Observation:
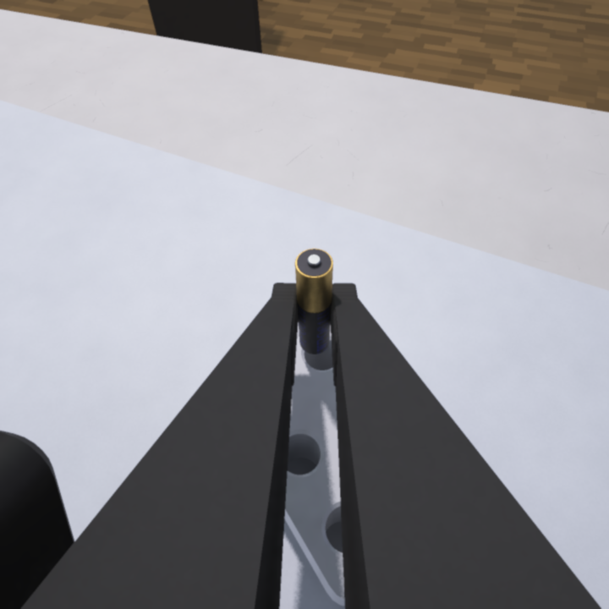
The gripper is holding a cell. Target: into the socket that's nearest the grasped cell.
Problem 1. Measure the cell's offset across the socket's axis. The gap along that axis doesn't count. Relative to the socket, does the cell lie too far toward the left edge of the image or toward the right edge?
It lies too far toward the left edge.

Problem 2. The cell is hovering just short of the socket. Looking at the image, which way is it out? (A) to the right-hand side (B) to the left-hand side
B

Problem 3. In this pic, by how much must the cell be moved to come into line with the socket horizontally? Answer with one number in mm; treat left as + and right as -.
-3 mm
